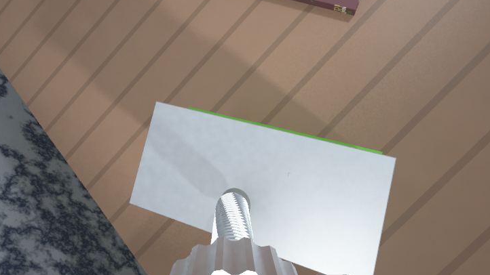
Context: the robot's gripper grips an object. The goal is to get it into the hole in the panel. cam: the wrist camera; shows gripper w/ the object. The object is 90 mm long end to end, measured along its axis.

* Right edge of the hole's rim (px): (250, 205)
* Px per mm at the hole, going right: 1.9
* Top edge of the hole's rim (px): (234, 188)
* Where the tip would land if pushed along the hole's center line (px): (236, 204)
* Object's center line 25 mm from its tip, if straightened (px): (216, 218)
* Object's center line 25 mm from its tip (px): (232, 229)
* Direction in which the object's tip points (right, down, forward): [0.02, 0.00, 1.00]
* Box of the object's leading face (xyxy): [217, 193, 246, 222]
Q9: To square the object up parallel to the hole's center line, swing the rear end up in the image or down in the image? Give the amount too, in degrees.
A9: Up, 9 degrees
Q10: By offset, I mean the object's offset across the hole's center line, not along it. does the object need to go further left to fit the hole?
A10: yes
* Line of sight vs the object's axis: 19 degrees
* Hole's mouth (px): (234, 204)
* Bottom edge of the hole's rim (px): (234, 221)
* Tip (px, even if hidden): (231, 207)
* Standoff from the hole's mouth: 9.3 mm
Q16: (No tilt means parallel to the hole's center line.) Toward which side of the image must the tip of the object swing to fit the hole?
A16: Right
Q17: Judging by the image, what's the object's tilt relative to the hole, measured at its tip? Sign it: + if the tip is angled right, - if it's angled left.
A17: -15°
